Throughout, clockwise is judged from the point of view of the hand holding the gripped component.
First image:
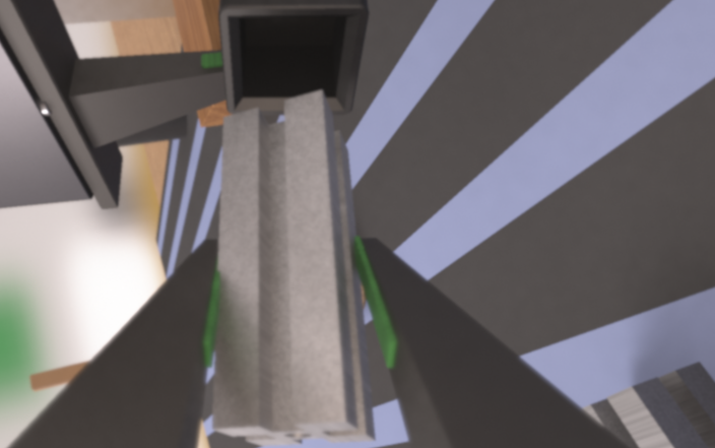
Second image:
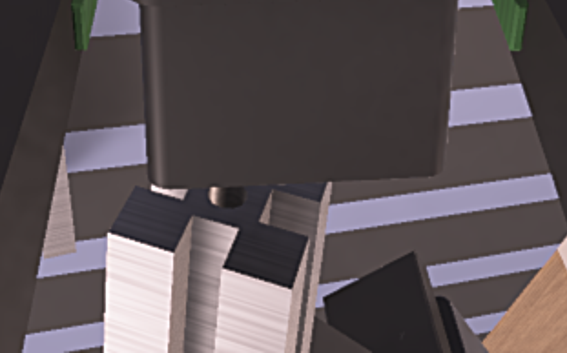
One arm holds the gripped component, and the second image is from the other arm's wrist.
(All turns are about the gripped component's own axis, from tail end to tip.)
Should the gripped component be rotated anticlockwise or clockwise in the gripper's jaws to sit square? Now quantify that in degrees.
21° clockwise
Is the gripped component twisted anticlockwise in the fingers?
yes
